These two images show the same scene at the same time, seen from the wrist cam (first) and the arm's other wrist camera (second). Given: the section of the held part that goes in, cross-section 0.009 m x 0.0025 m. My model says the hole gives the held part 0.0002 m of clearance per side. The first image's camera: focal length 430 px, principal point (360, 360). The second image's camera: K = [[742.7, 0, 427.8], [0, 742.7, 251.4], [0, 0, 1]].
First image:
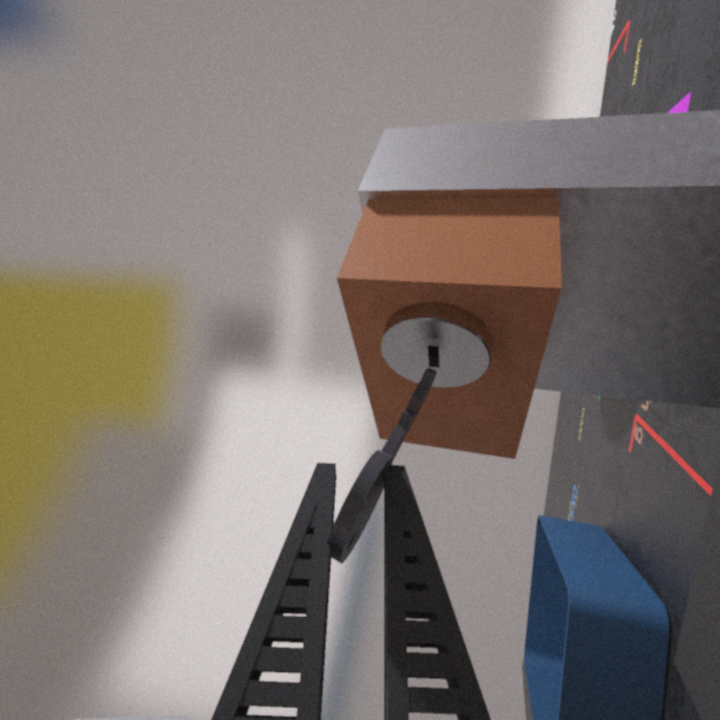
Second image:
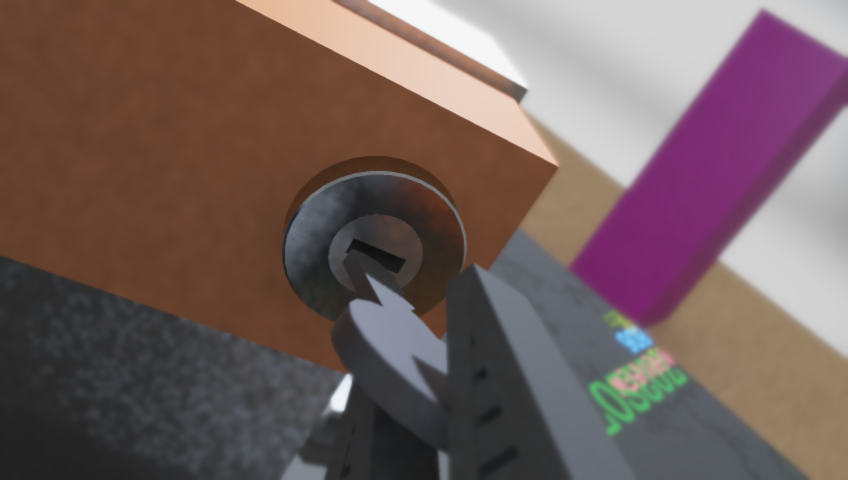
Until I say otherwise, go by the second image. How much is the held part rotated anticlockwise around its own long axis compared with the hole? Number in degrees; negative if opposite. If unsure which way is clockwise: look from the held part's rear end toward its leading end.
-10

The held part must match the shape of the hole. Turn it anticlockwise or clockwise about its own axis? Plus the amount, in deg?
Anticlockwise, 10°

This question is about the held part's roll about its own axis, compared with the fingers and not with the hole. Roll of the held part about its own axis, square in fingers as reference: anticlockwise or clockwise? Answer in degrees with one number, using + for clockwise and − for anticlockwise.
-1

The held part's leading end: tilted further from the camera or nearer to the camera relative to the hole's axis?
Further

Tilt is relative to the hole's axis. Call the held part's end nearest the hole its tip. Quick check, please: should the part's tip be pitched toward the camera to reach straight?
Yes

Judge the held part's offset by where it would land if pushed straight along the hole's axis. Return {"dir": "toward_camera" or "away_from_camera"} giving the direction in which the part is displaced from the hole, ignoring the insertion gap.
{"dir": "toward_camera"}

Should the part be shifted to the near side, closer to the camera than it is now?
No

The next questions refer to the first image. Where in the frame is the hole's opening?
(433, 356)

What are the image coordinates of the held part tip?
(432, 371)

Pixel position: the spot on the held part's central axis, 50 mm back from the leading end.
(337, 549)

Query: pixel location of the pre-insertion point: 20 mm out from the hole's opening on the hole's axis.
(421, 421)

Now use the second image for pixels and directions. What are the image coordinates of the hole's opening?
(376, 256)

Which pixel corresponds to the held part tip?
(367, 264)

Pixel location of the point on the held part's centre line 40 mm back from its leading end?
(438, 387)

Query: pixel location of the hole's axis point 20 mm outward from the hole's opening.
(386, 332)

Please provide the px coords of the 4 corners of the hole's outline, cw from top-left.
(353, 237), (406, 259), (397, 273), (345, 252)

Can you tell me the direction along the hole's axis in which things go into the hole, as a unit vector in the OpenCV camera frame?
[-0.13, -0.51, 0.85]

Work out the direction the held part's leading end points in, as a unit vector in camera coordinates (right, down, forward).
[-0.26, -0.30, 0.92]

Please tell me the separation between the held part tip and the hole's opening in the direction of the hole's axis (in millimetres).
3.7 mm

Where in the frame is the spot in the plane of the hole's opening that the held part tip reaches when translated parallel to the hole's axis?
(365, 252)

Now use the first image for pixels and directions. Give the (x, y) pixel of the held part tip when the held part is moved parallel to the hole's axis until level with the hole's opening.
(434, 360)

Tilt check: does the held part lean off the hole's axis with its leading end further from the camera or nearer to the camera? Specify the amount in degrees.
Nearer, 2°

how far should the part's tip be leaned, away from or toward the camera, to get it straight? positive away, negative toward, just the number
+2°
